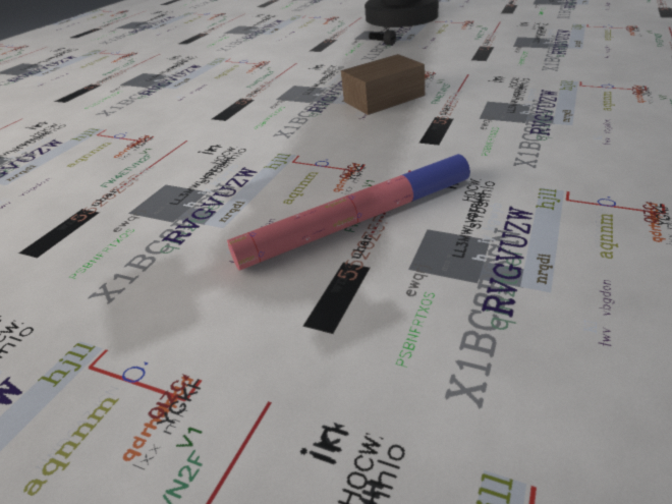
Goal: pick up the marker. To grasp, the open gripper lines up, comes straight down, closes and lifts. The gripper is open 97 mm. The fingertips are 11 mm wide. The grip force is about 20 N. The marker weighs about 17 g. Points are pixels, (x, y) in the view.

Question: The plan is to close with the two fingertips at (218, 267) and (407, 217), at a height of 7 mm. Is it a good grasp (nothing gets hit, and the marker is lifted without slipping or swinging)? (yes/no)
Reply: no
